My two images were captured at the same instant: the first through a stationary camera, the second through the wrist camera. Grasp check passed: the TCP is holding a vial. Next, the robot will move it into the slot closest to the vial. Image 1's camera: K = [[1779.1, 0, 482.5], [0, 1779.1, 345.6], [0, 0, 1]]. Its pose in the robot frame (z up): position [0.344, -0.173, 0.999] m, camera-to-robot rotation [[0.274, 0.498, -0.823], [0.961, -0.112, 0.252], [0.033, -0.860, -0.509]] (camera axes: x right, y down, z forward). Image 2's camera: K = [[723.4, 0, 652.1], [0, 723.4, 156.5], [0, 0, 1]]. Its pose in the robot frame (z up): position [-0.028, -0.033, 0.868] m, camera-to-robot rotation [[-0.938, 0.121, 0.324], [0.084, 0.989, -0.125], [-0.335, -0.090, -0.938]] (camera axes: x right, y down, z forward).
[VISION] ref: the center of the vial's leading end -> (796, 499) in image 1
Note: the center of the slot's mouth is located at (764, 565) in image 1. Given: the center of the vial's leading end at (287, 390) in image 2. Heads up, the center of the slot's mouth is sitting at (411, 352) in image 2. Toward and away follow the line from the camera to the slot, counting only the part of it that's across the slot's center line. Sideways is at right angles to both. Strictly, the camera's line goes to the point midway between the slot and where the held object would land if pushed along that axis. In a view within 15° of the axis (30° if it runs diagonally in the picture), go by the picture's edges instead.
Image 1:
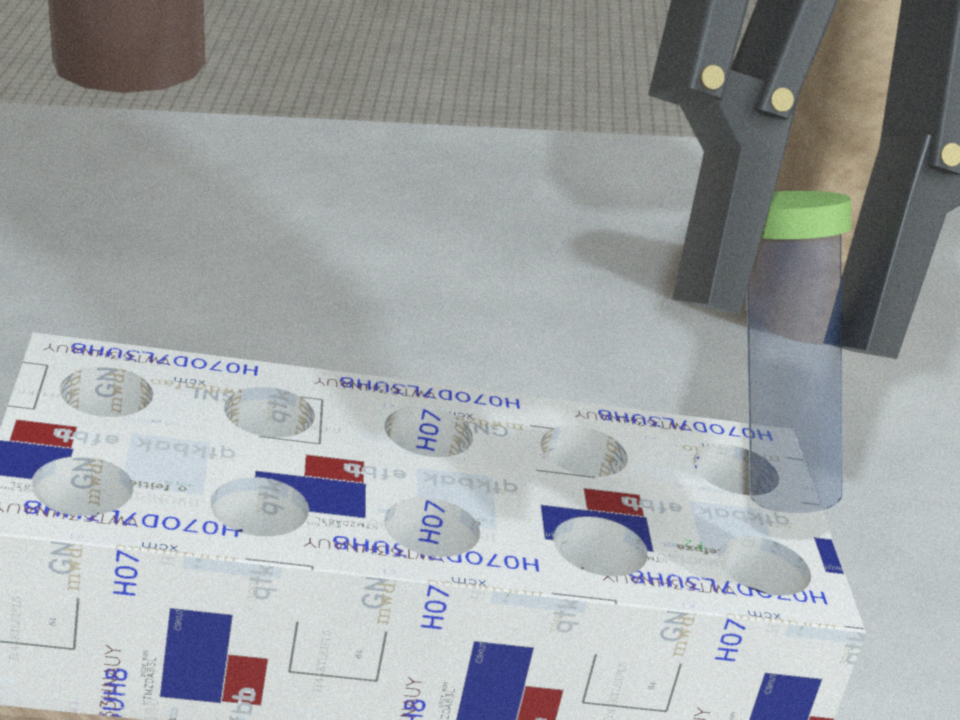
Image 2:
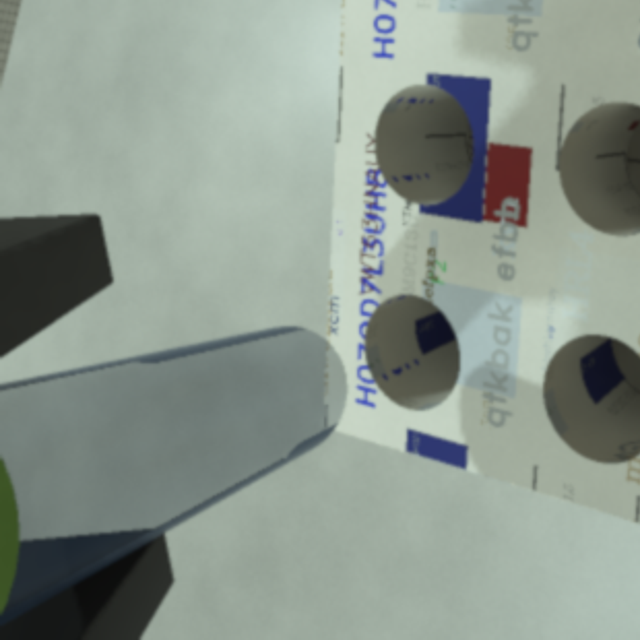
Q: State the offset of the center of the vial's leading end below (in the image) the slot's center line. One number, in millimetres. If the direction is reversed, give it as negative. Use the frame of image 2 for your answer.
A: -2.6

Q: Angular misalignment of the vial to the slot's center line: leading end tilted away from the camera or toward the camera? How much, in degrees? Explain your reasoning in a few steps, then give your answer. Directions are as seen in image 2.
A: If it were straight, the vial would be seen about 51° from end-on
It's seen about 29° from end-on
Its tail end leans 51 - 29 = 22° toward the camera, so its leading end points away from the camera
=> Away, 22 degrees

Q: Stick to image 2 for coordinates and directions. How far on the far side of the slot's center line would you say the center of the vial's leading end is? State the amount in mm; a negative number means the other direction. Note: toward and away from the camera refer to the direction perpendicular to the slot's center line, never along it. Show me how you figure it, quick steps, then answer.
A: Image 2: leading end at (287, 390), slot at (411, 352)
Image 1: leading end at (796, 499), slot at (764, 565)
Let g be the gap along the axis, d the offset away from image 2's camera, and s the offset downward in image 2
s ≈ -2.6 mm
In image 2 it looks 18.3 mm out along the axis: 0.67 g + 0.74 d + 0.01 s = 18.3
In image 1 it looks 15.4 mm out along the axis: 0.83 g - 0.35 d + 0.44 s = 15.4
Solving: g = 22.0 mm, d = 4.9 mm
=> 4.9

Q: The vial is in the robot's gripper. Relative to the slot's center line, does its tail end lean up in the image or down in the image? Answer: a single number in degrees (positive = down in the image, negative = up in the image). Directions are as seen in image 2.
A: -1
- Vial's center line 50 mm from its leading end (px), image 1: (793, 270)
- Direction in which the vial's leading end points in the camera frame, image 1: [0.05, 0.97, 0.23]
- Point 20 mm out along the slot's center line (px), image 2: (325, 392)
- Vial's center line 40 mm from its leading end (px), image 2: (74, 470)
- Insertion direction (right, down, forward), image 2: [0.35, -0.05, 0.93]
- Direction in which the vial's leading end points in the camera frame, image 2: [0.03, 0.12, 0.99]
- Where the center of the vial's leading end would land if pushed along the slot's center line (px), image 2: (386, 347)
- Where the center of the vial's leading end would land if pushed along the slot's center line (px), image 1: (769, 580)

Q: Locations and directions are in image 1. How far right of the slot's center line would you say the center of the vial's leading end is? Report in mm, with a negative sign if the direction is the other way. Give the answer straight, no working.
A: 2.1

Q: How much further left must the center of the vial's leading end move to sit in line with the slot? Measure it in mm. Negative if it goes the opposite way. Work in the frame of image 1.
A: 2.1
